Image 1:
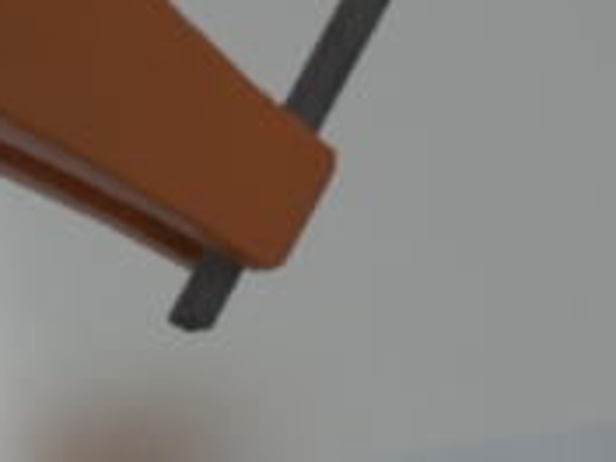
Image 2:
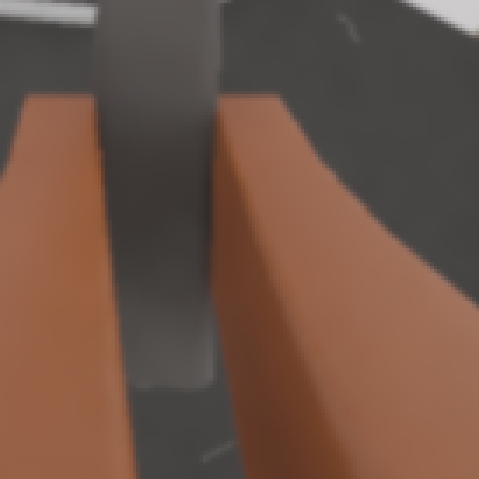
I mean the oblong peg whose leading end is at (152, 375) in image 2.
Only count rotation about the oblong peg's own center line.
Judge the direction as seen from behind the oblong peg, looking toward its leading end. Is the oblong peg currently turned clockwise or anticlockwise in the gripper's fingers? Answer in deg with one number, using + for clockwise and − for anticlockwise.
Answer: 8
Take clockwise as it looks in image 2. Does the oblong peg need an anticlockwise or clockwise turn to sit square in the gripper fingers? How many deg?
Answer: Anticlockwise, 8°
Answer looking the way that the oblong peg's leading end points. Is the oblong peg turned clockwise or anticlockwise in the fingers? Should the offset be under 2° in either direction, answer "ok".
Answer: Clockwise
